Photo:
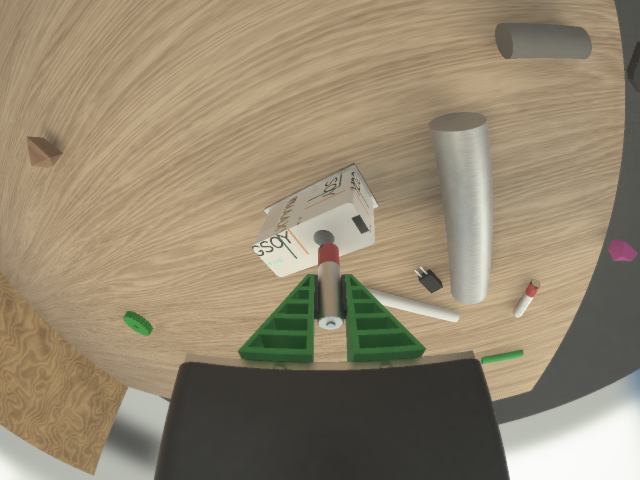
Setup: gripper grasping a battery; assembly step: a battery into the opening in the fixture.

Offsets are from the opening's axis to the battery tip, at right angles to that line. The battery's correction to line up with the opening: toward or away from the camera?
Toward

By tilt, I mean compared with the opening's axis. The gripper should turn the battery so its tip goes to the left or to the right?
So the tip goes to the right.

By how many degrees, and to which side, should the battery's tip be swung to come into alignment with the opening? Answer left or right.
7.3 degrees, right

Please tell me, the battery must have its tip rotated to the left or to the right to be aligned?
To the right.

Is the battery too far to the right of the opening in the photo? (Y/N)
Y

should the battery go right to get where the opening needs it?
no
